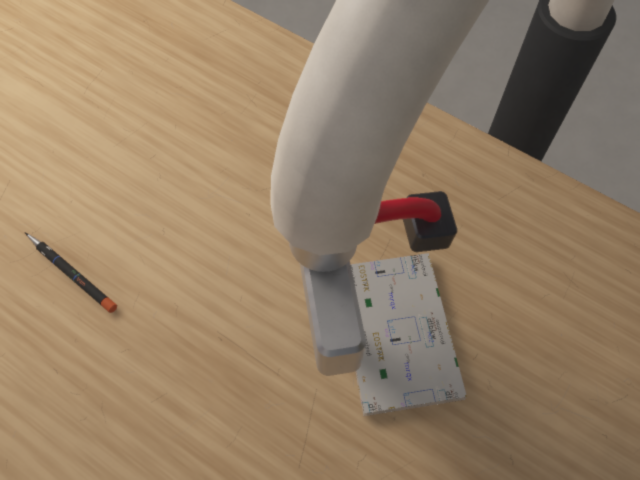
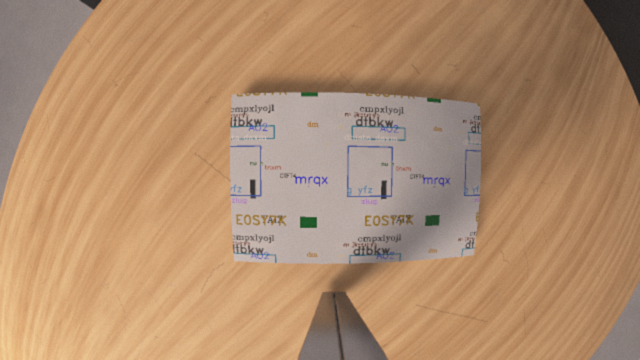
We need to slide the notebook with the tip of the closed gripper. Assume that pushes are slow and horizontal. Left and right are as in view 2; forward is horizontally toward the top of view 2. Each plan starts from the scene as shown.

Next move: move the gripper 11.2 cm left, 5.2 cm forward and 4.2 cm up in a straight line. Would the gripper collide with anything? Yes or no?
No

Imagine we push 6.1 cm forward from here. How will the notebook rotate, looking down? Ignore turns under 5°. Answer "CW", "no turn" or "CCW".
CW

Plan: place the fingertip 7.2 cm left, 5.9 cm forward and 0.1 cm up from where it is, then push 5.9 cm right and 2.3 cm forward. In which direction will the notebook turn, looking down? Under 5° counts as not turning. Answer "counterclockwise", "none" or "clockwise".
clockwise

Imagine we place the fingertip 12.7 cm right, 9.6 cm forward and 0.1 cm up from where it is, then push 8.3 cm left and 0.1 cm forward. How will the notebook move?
It slides, and turns counterclockwise by about 15° (seen from above).

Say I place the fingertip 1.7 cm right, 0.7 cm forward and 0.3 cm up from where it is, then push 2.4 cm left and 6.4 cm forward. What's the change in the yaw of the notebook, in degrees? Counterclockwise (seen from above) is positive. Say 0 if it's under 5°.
-21

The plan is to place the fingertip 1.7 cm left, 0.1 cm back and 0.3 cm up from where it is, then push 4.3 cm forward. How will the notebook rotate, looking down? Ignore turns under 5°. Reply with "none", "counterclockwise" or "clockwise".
clockwise

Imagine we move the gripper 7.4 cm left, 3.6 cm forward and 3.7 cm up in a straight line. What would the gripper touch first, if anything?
Nothing

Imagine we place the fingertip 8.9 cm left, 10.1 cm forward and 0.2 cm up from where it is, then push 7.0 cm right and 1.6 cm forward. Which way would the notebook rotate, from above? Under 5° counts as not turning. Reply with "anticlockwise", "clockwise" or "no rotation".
clockwise

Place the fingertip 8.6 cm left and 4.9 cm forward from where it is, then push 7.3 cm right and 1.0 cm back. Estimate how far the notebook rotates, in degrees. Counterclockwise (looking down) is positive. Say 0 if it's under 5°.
15

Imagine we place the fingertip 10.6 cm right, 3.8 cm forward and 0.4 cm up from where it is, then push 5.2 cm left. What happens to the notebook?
It slides, and turns clockwise by about 10° (seen from above).

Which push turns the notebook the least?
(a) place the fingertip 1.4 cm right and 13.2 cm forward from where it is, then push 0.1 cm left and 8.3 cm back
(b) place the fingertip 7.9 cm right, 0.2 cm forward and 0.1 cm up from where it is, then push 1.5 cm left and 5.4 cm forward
(a)
